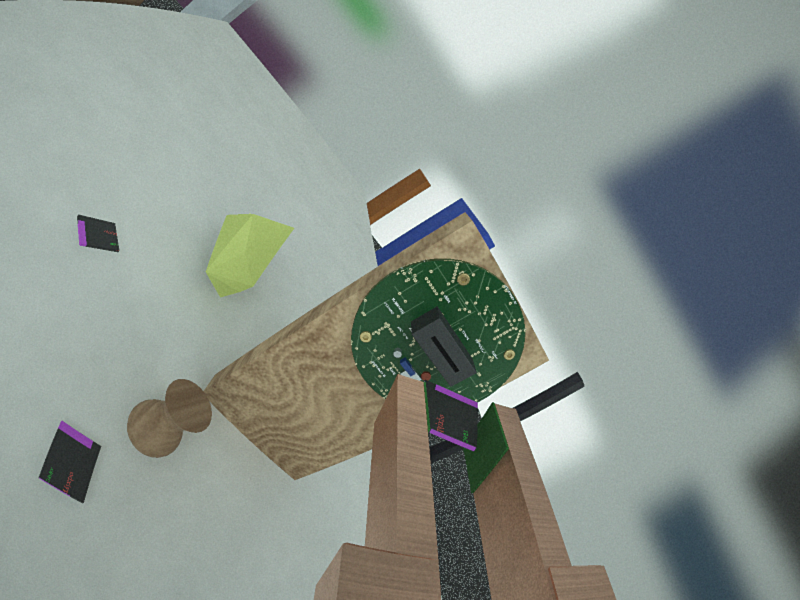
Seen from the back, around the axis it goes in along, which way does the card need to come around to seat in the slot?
Clockwise
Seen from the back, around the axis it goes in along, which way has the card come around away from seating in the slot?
Counterclockwise
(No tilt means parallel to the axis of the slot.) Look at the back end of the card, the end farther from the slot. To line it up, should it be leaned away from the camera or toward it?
Away
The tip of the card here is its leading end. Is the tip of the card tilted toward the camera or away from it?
away
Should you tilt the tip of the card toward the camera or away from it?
toward
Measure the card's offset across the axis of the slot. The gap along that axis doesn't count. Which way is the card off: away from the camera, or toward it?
toward
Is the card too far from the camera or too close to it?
Too close to the camera, by 3 mm.
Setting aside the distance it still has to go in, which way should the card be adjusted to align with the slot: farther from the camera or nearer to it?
Farther
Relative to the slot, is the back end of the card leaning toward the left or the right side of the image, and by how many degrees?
Toward the left side, 8 degrees
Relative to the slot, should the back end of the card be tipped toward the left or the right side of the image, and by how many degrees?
Toward the right side, 8 degrees
